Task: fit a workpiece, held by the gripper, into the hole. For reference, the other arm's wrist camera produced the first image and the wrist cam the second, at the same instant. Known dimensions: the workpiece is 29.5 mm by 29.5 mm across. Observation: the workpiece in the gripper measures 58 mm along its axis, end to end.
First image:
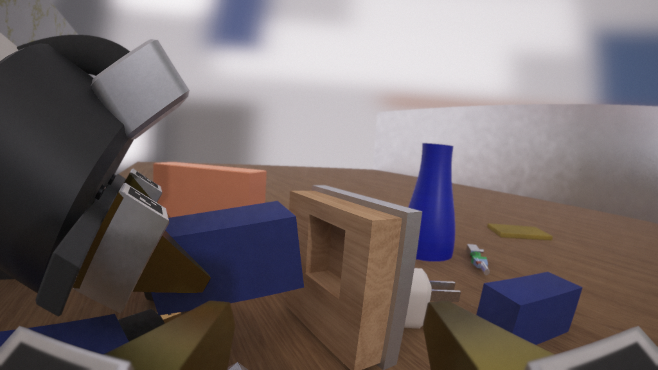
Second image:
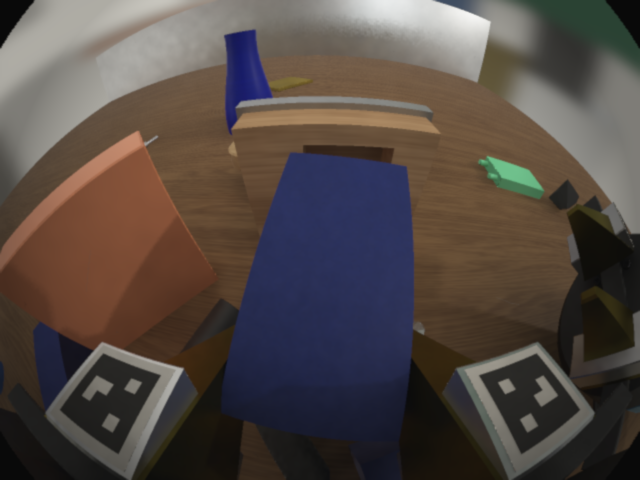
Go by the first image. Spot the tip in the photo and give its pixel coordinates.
(289, 241)
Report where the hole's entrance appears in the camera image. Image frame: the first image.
(323, 254)
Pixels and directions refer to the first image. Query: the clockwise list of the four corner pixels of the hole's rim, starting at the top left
(309, 214), (345, 230), (339, 299), (305, 273)
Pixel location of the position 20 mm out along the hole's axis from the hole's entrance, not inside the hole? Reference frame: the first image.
(281, 259)
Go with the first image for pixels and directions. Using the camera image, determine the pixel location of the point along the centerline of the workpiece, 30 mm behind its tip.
(218, 254)
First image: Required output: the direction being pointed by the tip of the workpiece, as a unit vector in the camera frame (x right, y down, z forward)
[0.92, -0.14, 0.36]
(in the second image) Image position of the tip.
(344, 195)
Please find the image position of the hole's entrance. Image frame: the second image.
(346, 182)
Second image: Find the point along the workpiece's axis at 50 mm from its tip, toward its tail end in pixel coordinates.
(316, 380)
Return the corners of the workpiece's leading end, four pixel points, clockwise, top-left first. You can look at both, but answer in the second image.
(290, 152), (406, 166), (383, 228), (299, 217)
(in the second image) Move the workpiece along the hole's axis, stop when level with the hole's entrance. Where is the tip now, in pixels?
(341, 166)
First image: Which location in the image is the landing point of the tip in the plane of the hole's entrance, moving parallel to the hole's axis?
(321, 238)
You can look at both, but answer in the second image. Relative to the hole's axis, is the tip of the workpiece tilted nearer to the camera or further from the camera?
nearer
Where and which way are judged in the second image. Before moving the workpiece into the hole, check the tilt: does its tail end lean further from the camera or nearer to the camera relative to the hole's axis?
further
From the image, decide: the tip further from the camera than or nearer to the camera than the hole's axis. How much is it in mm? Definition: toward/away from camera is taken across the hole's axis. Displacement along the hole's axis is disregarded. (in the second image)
nearer, 7.0 mm
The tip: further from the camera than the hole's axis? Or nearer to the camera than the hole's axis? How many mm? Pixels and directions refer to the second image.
nearer, 7.0 mm
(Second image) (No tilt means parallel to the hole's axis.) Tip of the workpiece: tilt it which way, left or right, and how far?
10.6° to the left
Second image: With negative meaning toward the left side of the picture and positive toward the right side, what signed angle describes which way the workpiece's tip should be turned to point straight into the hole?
-10.6°
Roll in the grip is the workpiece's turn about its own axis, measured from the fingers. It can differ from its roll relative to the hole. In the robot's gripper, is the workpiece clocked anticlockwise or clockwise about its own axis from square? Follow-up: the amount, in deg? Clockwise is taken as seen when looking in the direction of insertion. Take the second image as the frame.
anticlockwise, 0.8°
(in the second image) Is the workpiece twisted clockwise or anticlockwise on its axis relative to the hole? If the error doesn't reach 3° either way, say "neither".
neither
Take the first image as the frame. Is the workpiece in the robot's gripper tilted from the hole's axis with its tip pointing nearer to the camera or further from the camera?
nearer
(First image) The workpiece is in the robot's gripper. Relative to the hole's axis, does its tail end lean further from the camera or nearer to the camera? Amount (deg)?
further, 11.9°
